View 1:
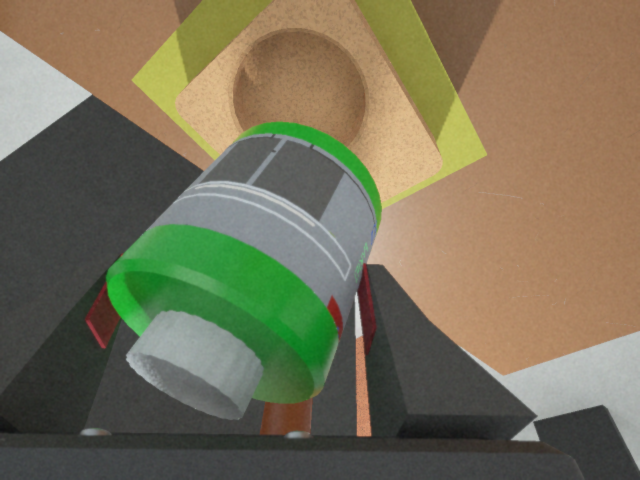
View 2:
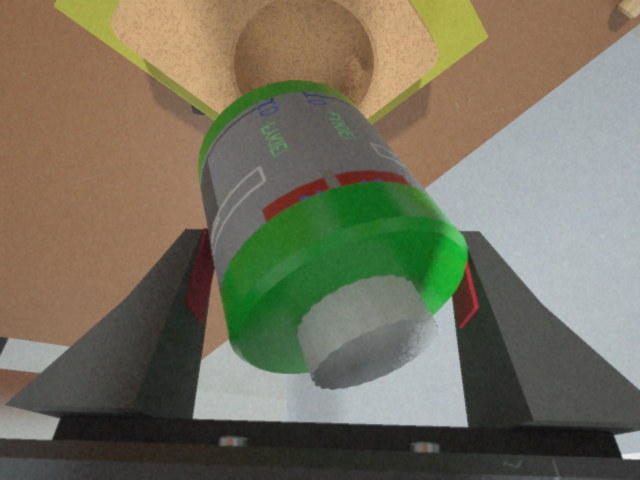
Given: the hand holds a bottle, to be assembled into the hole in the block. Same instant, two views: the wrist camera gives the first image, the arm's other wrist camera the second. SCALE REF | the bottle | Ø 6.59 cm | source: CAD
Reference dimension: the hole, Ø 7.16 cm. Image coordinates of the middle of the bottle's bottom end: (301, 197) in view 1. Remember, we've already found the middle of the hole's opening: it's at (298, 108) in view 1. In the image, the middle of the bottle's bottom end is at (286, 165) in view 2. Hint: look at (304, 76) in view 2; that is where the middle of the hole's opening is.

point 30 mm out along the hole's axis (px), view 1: (291, 134)
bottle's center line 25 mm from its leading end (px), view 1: (275, 240)
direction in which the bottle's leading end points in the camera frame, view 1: [0.34, -0.69, 0.64]
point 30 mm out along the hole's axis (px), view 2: (306, 110)
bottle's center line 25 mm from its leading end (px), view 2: (306, 207)
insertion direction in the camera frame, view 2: [-0.05, -0.81, 0.59]
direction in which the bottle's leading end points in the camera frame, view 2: [-0.32, -0.71, 0.62]
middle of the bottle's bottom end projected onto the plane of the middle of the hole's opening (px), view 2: (286, 66)
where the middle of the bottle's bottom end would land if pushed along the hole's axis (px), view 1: (314, 119)
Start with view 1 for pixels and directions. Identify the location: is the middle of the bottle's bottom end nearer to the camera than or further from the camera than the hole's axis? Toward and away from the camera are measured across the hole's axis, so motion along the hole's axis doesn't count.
further
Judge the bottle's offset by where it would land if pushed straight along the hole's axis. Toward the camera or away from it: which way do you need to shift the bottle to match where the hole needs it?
Toward
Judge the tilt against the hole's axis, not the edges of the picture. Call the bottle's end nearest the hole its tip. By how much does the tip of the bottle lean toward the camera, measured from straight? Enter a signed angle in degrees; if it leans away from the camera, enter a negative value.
7.0°
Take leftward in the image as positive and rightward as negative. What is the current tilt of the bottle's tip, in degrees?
-15.0°
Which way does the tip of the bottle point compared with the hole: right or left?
Right
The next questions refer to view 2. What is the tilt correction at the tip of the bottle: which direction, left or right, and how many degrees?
Right, 15.6°
